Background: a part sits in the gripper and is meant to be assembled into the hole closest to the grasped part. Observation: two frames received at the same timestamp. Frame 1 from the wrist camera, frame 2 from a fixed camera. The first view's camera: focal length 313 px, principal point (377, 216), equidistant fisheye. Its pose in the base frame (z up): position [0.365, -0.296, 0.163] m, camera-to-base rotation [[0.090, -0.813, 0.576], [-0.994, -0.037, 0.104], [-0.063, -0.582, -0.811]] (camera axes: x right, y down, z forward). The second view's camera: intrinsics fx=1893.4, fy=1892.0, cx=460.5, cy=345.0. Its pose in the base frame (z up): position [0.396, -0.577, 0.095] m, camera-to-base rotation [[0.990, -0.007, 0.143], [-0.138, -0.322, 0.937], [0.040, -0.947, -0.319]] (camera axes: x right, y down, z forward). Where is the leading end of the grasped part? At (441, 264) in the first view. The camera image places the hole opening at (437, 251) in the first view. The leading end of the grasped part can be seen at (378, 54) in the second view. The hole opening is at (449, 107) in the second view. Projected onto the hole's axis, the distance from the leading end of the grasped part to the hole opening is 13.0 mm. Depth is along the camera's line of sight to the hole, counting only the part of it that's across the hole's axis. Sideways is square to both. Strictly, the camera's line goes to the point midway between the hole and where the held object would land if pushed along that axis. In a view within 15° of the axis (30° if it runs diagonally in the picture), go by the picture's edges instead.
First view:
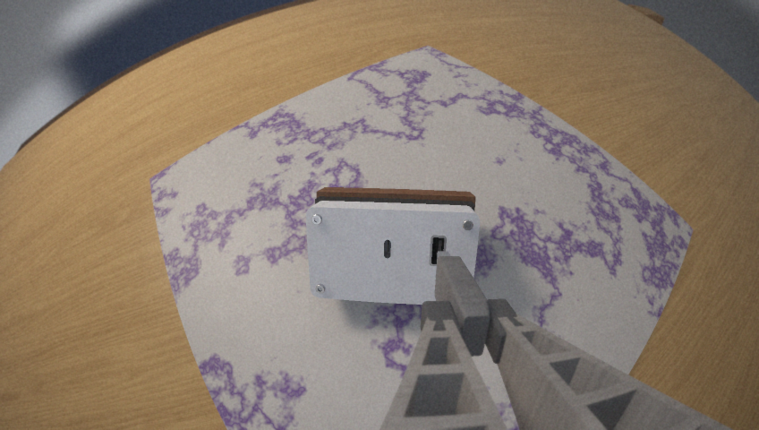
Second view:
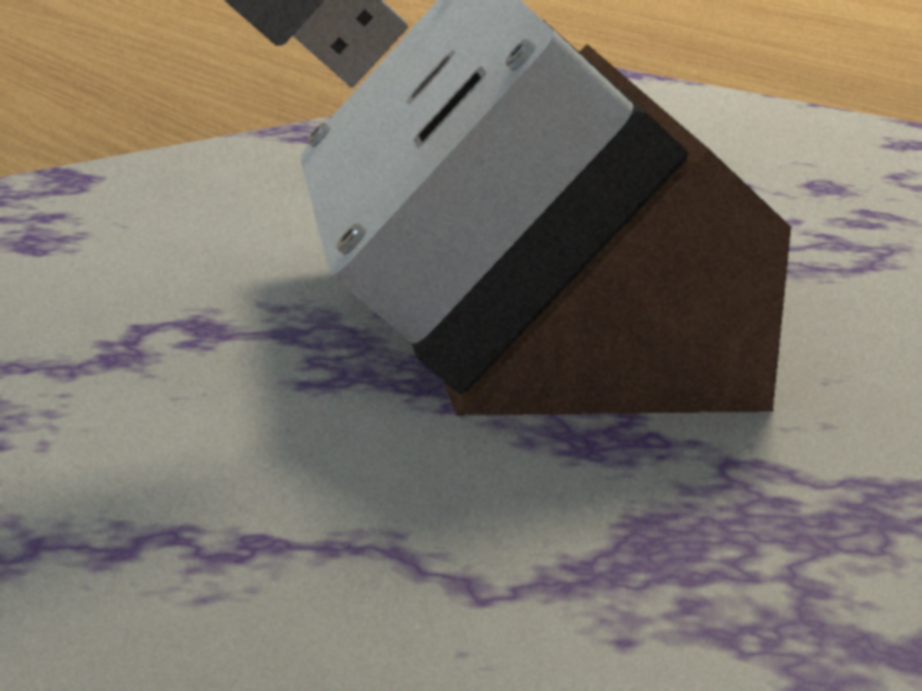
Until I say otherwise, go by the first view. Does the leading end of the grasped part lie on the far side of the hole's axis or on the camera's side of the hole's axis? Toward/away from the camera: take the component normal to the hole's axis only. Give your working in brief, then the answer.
The first view: tip at (441, 264), hole at (437, 251)
The second view: tip at (378, 54), hole at (449, 107)
Let g be the gap along the axis, d the offset away from the first view's camera, and s the offset to the right in the first view
s ≈ 0.4 mm
In the first view it looks 5.8 mm out along the axis: 0.35 g + 0.94 d = 5.8
In the second view it looks 12.5 mm out along the axis: 0.97 g - 0.05 d - 0.23 s = 12.5
Solving: g = 13.0 mm, d = 1.3 mm
Answer: Far side
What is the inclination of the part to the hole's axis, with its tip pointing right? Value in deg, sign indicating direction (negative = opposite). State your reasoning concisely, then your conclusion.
Tip at (441, 264)
50 mm back along its center line: (472, 333)
If it were straight, that would be at (456, 335)
The difference has a component of 16.3 px right
At about 3.74 px/mm, that's 16.3 / 3.74 = 4.4 mm
Its back end leans asin(4.4 / 50) = 5° that way, so its tip points left
Answer: -5
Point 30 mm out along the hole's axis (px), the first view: (443, 279)
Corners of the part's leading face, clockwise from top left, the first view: (437, 250), (448, 250), (445, 277), (435, 277)
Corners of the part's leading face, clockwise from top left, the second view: (404, 19), (409, 26), (352, 89), (347, 81)
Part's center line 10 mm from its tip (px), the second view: (327, 8)
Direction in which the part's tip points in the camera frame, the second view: [0.70, 0.59, 0.40]
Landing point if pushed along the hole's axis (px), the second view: (444, 114)
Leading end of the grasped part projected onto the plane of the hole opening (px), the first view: (439, 253)
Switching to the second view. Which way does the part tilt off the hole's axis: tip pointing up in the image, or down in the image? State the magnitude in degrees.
0°
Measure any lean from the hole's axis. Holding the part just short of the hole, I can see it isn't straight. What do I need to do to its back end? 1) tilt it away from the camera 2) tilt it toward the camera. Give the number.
1
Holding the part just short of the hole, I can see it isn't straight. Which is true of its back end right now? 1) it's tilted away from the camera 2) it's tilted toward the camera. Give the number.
2
